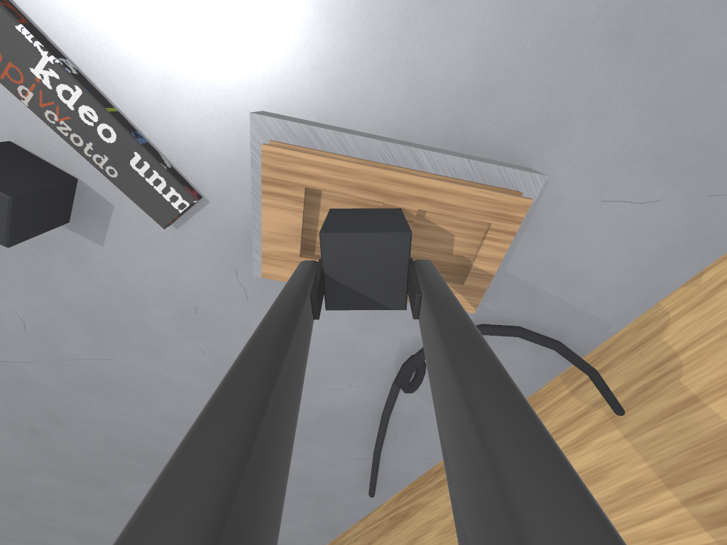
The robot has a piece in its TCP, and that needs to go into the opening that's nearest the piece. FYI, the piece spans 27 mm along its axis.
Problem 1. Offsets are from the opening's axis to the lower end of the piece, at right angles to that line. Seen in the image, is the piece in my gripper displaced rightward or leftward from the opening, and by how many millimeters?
Rightward, 10.1 mm
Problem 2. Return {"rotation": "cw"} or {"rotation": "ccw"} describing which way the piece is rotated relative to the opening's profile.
{"rotation": "ccw"}
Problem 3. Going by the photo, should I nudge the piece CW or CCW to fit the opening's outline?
Nudge it 11° CW.
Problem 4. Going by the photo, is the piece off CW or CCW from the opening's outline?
It's off 11° CCW.
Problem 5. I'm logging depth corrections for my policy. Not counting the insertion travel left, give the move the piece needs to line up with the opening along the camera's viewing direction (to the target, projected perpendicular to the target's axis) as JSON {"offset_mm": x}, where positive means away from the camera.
{"offset_mm": -1.2}
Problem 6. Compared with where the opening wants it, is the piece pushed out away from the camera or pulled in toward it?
Pushed out
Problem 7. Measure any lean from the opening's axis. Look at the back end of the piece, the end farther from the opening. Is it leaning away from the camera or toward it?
Toward it
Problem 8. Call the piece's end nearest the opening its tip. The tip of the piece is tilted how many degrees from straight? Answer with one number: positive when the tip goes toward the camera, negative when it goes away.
-5°
